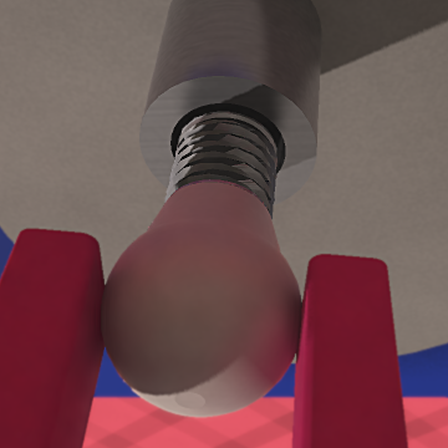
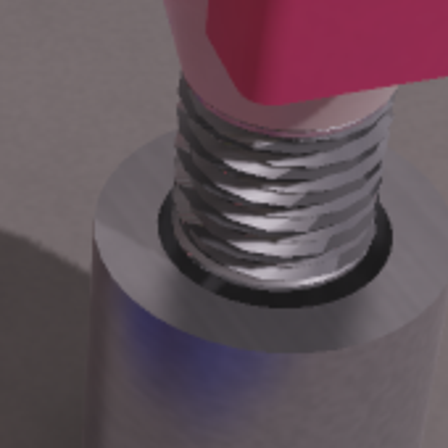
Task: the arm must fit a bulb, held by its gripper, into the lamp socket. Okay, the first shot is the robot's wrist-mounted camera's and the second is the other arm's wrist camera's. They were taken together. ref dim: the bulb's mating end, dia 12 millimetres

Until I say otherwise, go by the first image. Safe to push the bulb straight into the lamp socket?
Yes. It's lined up and straight, so guide it straight in.
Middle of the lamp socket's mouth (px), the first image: (228, 149)
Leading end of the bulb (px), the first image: (228, 149)
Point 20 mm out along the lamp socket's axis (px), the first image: (210, 280)
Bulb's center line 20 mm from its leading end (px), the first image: (208, 279)
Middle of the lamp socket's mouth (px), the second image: (274, 228)
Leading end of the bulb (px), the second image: (271, 226)
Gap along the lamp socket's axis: 0.2 mm
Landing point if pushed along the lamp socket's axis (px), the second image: (271, 229)
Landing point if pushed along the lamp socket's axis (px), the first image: (228, 147)
